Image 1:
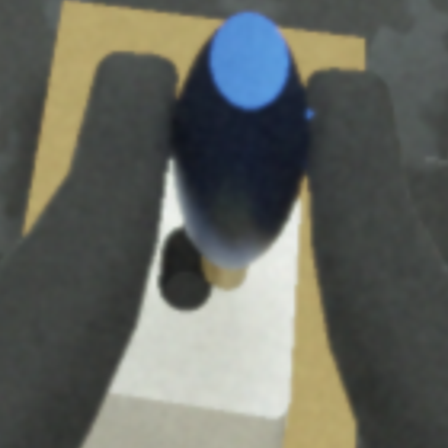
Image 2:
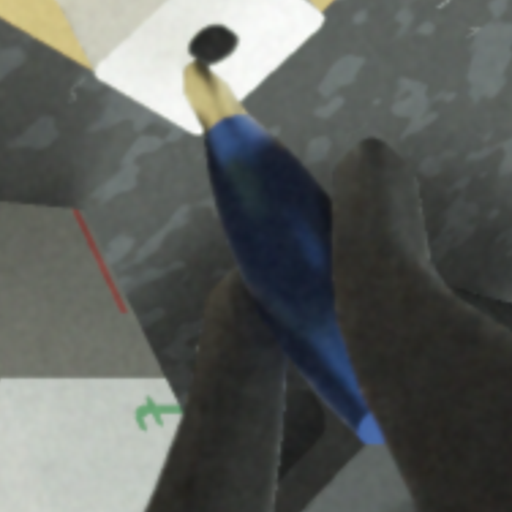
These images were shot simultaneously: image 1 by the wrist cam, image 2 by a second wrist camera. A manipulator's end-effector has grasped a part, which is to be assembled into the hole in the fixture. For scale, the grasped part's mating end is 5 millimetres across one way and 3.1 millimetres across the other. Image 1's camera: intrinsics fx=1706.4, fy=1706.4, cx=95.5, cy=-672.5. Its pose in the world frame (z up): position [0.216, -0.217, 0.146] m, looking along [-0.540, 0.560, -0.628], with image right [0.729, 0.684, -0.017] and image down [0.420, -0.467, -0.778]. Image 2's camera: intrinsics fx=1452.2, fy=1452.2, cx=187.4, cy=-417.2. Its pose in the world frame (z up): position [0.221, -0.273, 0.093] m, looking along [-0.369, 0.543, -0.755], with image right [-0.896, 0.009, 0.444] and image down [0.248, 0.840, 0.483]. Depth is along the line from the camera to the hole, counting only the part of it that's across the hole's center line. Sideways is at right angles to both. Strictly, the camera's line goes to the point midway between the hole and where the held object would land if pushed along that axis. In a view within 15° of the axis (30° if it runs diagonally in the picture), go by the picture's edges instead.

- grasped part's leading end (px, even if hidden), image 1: (225, 262)
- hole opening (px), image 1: (186, 267)
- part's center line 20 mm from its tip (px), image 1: (239, 142)
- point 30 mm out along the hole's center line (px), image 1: (195, 42)
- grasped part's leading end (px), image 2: (196, 70)
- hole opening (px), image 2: (214, 44)
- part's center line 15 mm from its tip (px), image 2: (277, 217)
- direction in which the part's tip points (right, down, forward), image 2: [-0.40, -0.46, 0.79]
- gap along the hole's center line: 0.2 mm
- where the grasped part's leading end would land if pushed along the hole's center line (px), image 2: (194, 68)
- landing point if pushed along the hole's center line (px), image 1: (225, 264)
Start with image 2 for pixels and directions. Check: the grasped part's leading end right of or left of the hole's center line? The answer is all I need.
left
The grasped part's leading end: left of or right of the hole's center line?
left
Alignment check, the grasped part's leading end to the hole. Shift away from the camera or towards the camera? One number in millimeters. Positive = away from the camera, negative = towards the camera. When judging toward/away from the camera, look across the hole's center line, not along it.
-1.2
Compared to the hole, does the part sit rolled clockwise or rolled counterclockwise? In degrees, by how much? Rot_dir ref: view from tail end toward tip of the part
2° counterclockwise
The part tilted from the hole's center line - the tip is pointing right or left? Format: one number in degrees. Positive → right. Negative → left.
2
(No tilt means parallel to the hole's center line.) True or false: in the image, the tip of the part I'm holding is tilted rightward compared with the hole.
True
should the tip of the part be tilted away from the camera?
no
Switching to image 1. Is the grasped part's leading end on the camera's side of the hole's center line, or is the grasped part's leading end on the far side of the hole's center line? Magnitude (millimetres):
0.5 mm to the far side
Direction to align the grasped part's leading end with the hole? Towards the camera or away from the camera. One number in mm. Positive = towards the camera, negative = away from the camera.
0.5
